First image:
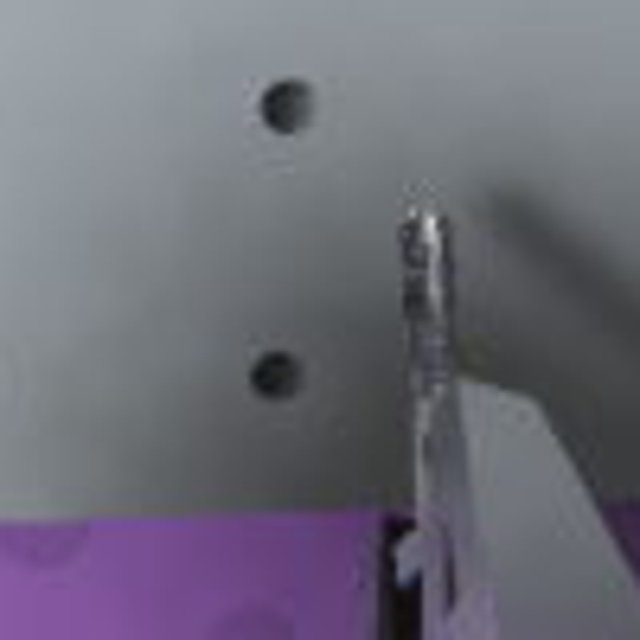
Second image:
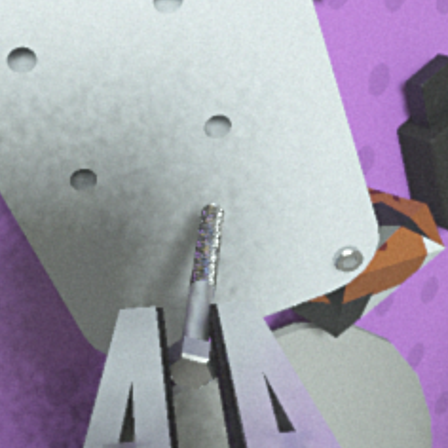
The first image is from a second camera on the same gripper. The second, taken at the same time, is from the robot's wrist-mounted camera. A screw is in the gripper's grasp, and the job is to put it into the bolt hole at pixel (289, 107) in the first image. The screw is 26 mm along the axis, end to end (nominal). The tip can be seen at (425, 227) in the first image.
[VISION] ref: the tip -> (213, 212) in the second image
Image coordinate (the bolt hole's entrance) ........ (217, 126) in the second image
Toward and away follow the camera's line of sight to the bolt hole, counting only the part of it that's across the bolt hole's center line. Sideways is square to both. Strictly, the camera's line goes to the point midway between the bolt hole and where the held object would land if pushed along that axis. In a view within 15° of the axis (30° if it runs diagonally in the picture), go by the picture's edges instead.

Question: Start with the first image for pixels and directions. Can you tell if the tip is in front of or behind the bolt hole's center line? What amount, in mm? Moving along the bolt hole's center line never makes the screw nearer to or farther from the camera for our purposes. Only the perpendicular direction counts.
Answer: Behind, 7 mm
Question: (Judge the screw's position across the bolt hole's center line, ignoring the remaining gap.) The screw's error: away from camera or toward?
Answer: Away from the camera.
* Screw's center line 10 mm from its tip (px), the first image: (433, 357)
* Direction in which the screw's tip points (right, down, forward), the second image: [0.18, -0.52, 0.84]
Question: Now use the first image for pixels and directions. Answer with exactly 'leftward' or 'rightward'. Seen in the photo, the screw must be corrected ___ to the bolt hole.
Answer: leftward
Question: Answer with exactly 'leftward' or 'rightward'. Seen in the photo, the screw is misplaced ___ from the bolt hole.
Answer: rightward
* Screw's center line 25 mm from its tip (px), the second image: (191, 365)
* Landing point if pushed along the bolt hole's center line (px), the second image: (201, 181)
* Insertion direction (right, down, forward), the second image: [-0.13, -0.50, 0.86]
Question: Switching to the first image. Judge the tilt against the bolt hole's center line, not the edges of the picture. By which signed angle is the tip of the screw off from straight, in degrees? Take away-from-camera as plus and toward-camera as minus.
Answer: -15°
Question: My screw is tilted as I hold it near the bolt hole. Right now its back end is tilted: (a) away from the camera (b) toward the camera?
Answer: a
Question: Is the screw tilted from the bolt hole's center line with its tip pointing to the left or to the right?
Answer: Right
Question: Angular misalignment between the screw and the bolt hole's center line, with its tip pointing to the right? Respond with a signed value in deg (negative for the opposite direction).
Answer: 10
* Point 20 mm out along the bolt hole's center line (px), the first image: (334, 275)
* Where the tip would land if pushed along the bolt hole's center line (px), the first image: (407, 173)
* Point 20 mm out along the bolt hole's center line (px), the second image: (259, 224)
